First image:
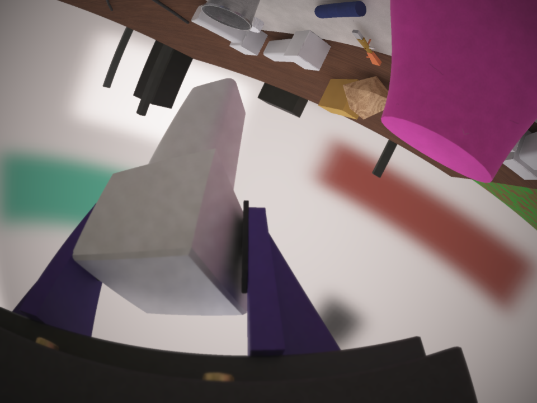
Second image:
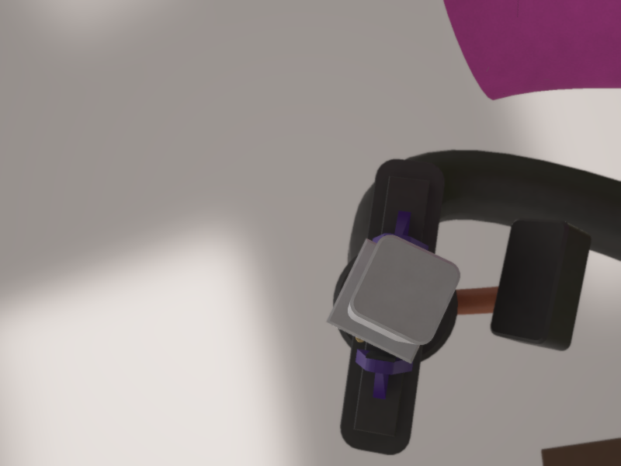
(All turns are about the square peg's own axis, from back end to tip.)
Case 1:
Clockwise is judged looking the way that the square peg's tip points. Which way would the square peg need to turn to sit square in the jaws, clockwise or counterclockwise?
clockwise
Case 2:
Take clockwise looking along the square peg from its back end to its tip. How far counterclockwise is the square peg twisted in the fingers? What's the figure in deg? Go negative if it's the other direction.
17
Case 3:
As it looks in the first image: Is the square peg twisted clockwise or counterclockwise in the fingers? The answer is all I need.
counterclockwise
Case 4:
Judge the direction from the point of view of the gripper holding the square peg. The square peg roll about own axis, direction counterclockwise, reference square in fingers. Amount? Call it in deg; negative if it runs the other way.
17
